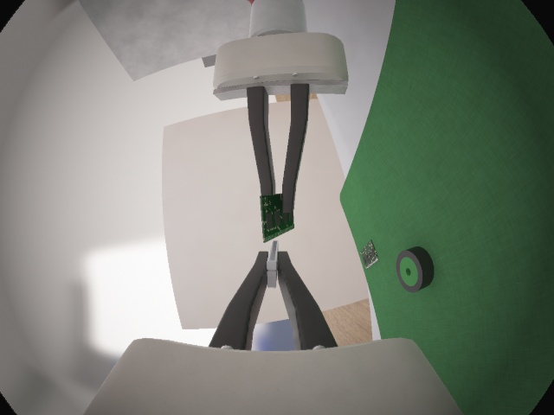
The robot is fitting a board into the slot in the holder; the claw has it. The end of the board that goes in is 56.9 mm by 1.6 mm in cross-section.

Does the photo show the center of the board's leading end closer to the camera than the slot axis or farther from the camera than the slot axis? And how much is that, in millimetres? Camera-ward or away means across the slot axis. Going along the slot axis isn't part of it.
Hard to tell from this view: probably between 2.0 mm farther and 15.0 mm farther. I'd look again from closer, or from another side.

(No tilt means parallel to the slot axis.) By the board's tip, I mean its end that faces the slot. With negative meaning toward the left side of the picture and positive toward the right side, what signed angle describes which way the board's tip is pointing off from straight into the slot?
+4°

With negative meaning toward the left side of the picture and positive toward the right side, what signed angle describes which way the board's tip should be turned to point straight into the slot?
-4°

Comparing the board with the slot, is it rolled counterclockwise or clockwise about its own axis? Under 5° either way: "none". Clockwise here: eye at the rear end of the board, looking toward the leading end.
Clockwise

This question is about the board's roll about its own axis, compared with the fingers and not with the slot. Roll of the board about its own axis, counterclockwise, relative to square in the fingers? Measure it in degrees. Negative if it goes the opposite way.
-20
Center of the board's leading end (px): (280, 234)
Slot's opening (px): (273, 249)
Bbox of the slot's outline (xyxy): [269, 240, 277, 260]
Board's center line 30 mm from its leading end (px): (278, 202)
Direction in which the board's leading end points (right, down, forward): [0.07, 0.99, 0.12]
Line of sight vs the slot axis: 73°
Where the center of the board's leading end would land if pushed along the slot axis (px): (280, 247)
